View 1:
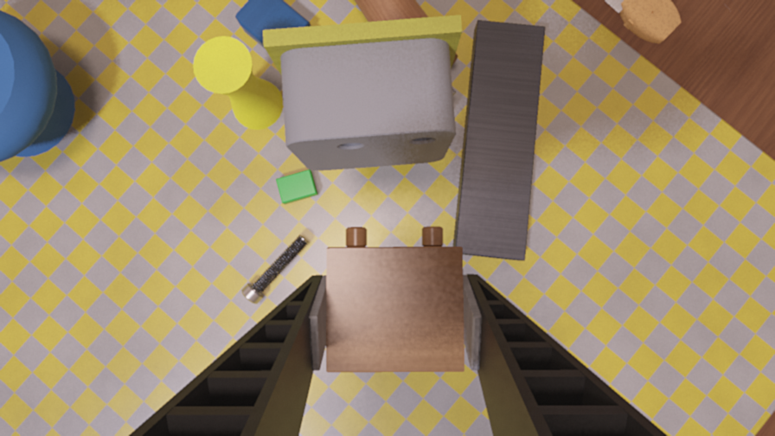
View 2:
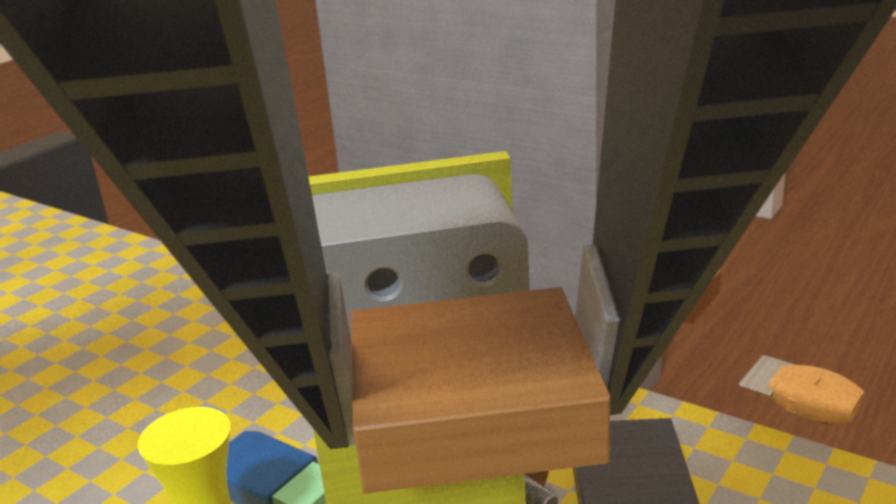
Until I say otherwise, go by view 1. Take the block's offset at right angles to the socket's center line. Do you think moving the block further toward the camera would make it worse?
Yes

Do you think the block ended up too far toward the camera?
Yes

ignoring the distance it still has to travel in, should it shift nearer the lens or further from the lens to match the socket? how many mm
further from the lens, 6.7 mm

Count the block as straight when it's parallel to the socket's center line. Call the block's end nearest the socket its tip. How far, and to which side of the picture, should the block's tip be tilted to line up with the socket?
4° to the left

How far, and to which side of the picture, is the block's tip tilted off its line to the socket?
4° to the right
